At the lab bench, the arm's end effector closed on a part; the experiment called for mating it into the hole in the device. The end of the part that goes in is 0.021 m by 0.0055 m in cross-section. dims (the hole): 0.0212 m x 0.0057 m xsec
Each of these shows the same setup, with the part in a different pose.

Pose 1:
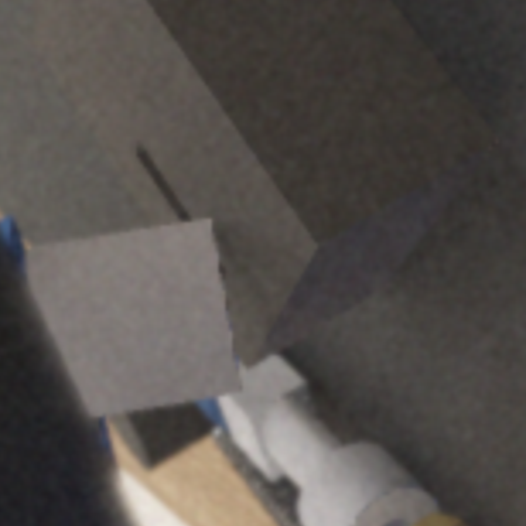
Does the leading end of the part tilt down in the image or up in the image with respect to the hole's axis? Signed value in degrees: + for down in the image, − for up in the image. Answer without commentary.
20

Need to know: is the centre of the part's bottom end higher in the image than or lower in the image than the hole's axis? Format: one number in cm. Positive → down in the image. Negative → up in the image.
1.3

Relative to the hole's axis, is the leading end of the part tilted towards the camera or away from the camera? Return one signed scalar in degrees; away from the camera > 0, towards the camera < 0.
-5

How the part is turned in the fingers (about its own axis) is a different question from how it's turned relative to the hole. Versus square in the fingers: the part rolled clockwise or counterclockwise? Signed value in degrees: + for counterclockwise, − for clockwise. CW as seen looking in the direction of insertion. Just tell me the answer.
27

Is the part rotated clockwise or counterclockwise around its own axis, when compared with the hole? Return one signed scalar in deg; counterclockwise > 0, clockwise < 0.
-17
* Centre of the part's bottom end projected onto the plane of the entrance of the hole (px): (250, 288)

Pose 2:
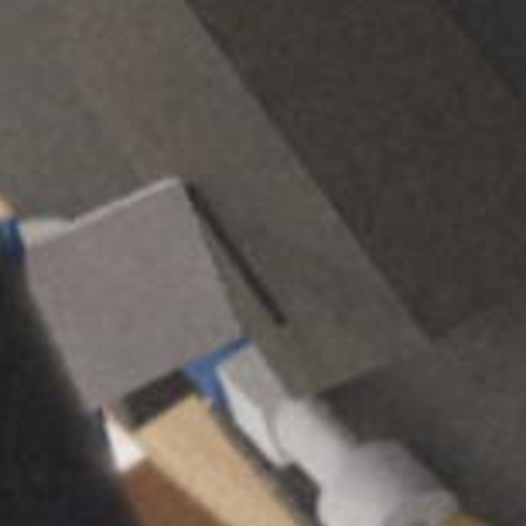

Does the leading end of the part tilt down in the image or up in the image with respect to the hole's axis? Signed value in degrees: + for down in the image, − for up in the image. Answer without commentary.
7

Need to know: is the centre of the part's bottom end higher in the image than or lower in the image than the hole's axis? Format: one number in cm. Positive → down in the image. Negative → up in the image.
-0.2

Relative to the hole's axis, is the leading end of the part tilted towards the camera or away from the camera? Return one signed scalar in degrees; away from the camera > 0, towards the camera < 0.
4

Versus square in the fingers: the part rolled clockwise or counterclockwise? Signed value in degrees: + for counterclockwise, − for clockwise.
15

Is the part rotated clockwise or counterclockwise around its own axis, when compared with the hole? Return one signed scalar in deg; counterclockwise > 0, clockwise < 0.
-19
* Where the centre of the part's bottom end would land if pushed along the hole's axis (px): (227, 241)

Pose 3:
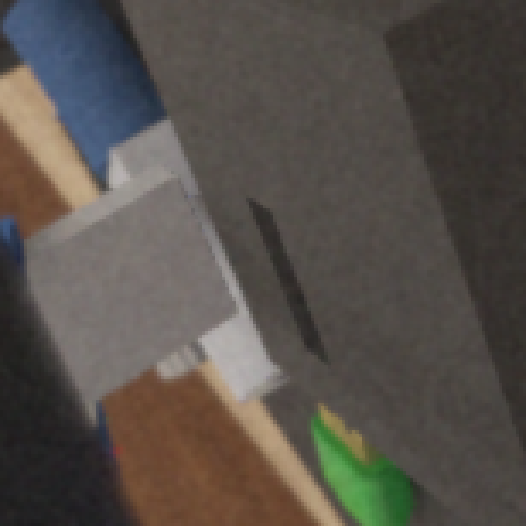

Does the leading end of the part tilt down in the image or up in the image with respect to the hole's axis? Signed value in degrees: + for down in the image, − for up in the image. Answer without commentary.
-1

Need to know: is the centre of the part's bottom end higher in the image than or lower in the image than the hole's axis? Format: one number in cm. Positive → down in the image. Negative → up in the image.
-1.0

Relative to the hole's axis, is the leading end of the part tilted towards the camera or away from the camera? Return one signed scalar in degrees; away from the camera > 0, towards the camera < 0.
-2

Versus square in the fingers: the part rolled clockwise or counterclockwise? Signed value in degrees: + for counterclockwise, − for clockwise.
0

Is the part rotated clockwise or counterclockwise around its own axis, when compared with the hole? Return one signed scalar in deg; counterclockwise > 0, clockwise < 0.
0
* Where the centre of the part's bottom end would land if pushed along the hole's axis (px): (210, 232)

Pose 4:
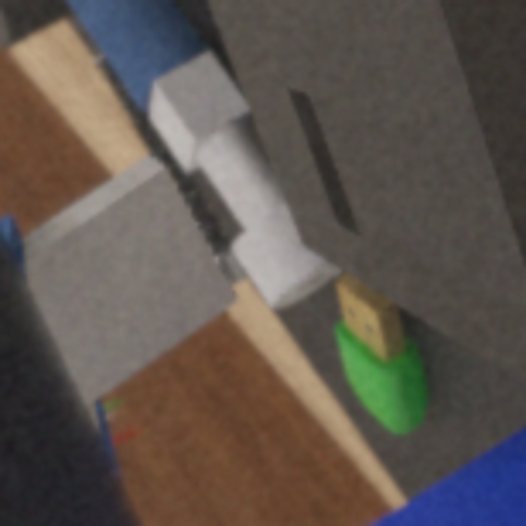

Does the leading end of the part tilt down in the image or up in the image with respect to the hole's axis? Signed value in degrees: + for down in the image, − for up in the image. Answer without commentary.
-5

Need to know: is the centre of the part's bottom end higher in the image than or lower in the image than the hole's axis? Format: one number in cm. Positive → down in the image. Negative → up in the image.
-0.1

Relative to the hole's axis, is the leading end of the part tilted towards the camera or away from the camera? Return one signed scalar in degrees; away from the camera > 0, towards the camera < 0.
-3

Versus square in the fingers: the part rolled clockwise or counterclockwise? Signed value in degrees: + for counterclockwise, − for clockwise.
0

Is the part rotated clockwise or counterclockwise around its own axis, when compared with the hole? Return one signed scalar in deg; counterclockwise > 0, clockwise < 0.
0
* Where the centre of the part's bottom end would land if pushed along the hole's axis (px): (325, 152)

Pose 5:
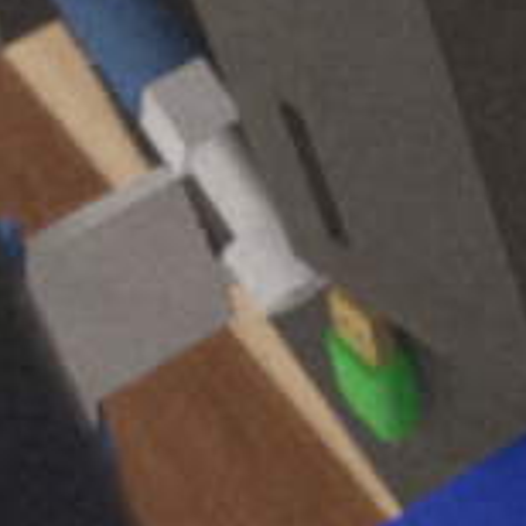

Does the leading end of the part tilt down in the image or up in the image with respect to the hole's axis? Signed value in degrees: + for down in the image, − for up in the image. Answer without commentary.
0

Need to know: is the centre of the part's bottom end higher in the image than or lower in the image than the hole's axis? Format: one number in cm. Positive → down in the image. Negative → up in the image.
0.0

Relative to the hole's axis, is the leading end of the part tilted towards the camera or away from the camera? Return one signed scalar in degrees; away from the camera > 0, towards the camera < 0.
0

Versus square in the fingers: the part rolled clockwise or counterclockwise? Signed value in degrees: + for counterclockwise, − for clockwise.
0

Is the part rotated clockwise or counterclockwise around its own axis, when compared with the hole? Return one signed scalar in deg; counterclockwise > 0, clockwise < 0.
0
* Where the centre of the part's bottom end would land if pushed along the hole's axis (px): (314, 175)

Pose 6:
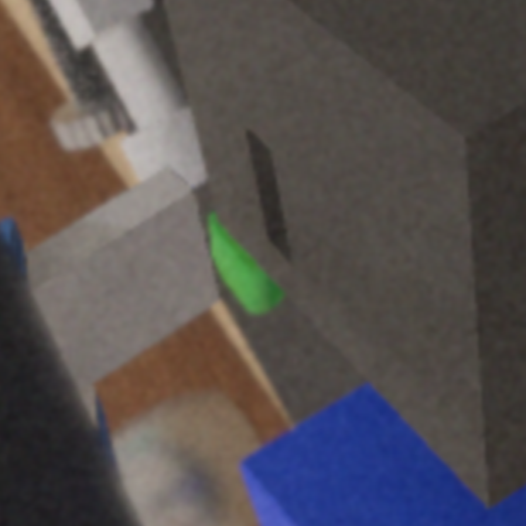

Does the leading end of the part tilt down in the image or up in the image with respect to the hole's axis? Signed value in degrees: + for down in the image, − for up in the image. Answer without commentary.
-3

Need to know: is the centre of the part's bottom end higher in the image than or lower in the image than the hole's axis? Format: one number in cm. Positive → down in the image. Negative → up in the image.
-0.1

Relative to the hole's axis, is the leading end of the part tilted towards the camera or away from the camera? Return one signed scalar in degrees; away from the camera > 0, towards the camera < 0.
2

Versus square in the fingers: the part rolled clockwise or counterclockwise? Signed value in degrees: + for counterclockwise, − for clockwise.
-21

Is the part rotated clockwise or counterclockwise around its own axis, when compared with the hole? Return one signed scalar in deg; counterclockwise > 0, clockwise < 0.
-1
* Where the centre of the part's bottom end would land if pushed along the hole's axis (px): (262, 195)

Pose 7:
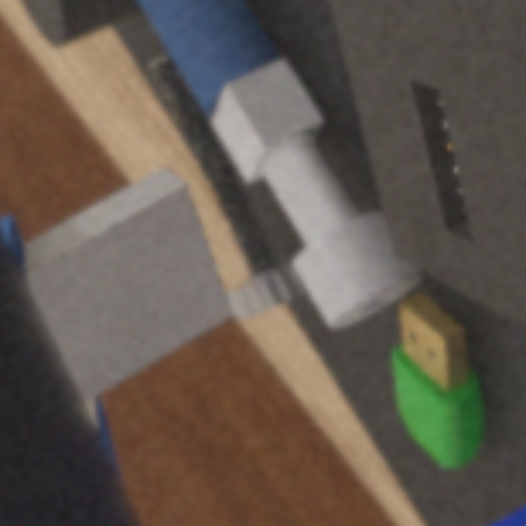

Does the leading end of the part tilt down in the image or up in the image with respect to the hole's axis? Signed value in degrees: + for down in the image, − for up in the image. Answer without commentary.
-5

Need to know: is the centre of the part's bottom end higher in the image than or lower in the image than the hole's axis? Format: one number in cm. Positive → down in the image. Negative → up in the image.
-0.4

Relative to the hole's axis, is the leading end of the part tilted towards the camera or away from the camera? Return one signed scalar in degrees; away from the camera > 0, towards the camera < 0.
-3

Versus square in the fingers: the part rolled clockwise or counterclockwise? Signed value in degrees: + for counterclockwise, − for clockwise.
-9

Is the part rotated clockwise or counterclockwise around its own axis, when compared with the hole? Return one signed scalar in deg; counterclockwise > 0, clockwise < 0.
-9
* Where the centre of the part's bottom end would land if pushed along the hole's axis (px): (400, 148)
